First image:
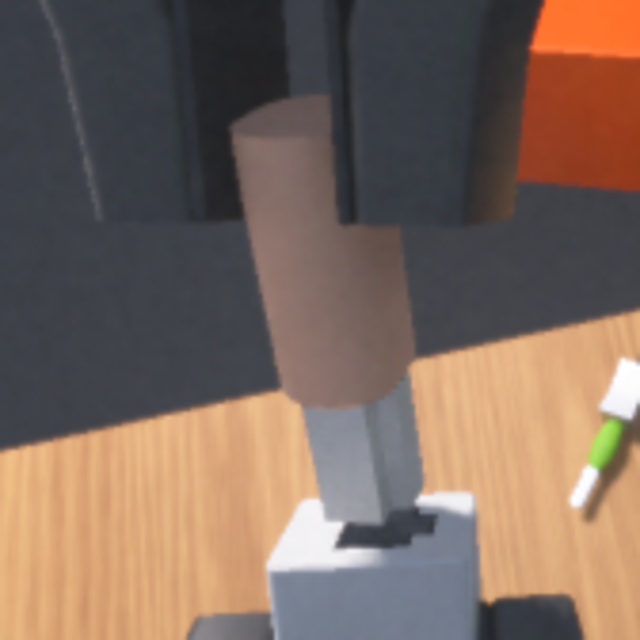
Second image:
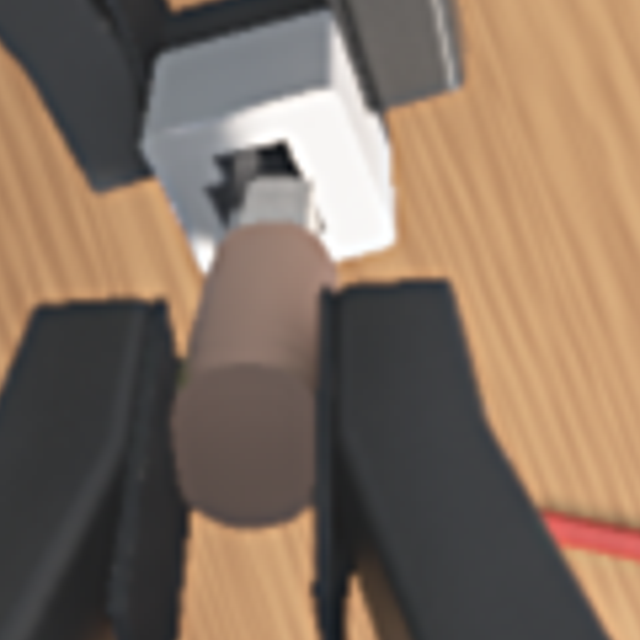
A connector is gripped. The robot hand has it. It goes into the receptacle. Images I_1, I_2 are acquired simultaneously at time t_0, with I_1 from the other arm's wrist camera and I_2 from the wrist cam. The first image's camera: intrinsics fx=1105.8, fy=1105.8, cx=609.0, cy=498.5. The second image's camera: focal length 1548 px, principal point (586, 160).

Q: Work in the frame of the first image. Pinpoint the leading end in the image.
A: (372, 495)
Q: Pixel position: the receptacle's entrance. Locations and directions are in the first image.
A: (378, 526)
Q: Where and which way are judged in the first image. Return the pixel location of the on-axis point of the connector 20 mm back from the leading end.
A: (344, 331)
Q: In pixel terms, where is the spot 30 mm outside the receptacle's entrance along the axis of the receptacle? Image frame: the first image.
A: (354, 250)
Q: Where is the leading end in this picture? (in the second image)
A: (287, 228)
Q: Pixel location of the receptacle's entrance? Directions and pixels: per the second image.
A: (271, 195)
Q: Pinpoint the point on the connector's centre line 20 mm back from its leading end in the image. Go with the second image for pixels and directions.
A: (271, 320)
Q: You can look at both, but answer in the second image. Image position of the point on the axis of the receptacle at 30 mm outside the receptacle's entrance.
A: (259, 397)
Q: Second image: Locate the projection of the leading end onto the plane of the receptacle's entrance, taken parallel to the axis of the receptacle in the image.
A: (288, 213)
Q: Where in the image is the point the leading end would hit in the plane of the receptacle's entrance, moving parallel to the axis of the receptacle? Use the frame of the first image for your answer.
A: (374, 517)
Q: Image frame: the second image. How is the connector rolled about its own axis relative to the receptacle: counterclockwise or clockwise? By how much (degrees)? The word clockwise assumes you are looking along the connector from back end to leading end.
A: 14° clockwise
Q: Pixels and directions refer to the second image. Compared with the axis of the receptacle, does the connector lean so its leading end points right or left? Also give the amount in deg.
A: 3° right
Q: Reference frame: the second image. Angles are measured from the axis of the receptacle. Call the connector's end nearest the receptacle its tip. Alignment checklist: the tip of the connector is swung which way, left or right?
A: right
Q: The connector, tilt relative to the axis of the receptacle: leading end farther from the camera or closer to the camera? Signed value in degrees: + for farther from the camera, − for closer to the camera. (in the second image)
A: 13
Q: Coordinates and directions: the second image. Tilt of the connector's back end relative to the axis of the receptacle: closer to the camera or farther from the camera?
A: closer
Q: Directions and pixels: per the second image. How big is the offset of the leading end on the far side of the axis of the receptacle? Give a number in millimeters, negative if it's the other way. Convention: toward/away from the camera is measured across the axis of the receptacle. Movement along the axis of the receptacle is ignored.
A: 2.3
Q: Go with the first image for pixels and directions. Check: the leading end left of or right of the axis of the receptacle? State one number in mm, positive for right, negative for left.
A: -0.4
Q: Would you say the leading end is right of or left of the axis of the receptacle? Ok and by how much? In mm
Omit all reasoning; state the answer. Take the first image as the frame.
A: 0.4 mm left
